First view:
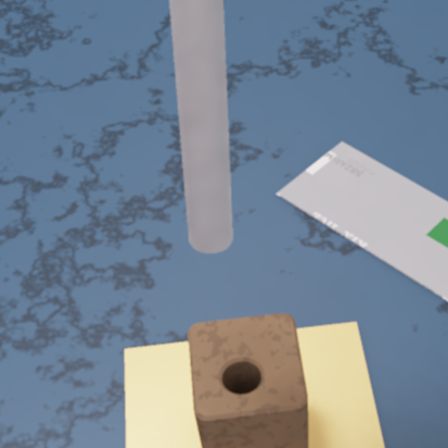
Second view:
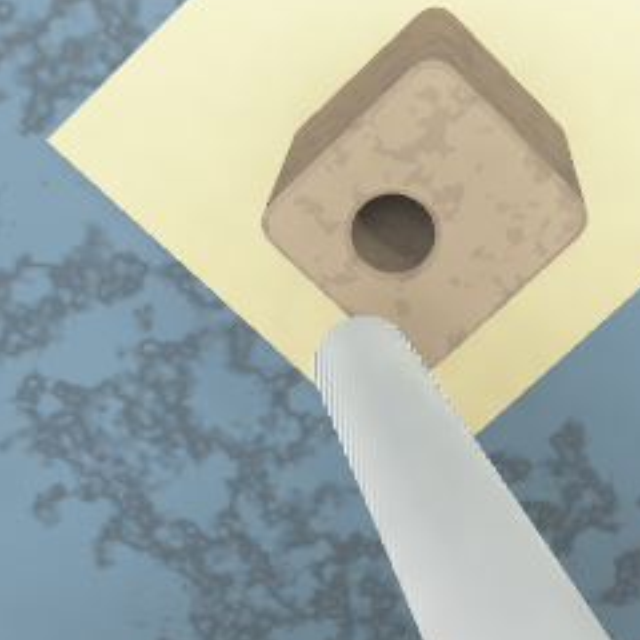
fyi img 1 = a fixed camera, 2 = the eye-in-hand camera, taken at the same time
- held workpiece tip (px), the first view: [211, 242]
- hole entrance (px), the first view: [241, 375]
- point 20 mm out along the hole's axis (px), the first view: [236, 336]
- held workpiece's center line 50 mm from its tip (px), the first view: [198, 40]
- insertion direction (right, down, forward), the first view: [-0.01, 0.59, 0.81]
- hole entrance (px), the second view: [393, 235]
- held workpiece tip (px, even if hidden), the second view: [362, 361]
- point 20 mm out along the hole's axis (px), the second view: [387, 281]
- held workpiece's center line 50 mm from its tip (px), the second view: [453, 530]
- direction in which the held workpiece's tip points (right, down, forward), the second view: [-0.28, -0.22, 0.94]
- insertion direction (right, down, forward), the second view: [-0.08, -0.33, 0.94]
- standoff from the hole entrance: 57 mm
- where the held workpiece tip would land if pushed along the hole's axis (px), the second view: [383, 211]
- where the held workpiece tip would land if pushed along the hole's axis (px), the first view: [229, 372]
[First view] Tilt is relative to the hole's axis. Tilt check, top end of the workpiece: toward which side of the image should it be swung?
Left
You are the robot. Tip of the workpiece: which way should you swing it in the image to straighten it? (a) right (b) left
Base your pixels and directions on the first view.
a
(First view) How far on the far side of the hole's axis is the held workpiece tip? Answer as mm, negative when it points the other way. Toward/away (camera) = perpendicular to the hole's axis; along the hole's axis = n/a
2
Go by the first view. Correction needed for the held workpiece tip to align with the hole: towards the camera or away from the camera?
towards
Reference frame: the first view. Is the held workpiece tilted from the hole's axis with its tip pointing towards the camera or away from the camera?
towards
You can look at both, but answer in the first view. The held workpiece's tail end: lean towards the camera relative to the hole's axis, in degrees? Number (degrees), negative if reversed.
-12
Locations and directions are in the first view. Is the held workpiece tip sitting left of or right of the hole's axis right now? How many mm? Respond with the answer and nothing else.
left, 3 mm
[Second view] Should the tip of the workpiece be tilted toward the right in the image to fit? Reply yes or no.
yes
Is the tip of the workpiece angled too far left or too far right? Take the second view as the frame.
Too far left
